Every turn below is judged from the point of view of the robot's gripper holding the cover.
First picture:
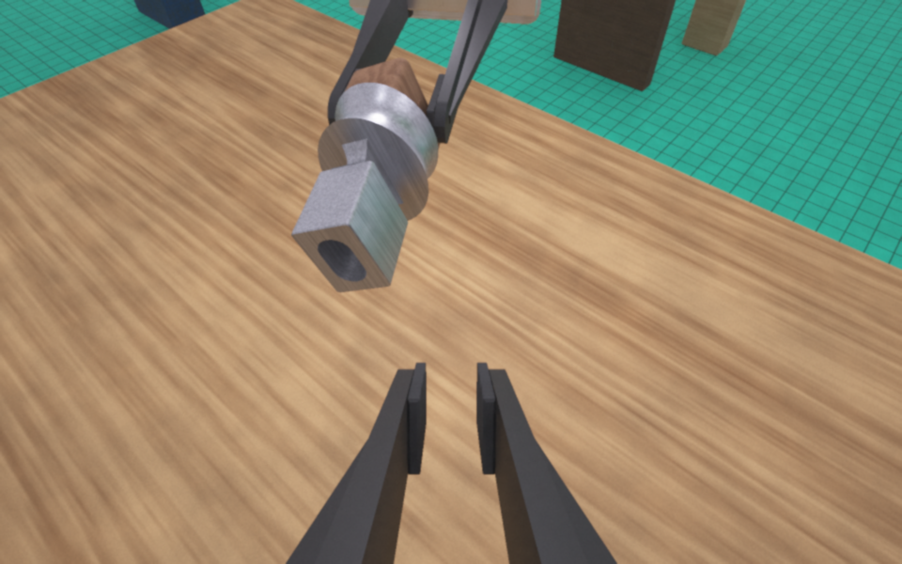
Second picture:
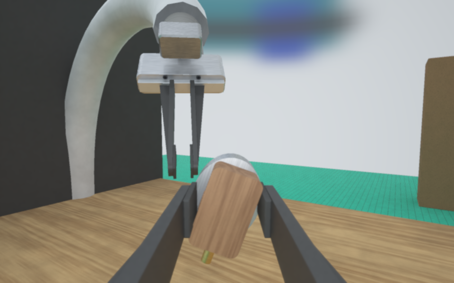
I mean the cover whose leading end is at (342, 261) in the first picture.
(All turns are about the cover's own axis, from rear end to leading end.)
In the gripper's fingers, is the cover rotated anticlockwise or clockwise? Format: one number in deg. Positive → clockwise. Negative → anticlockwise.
+20
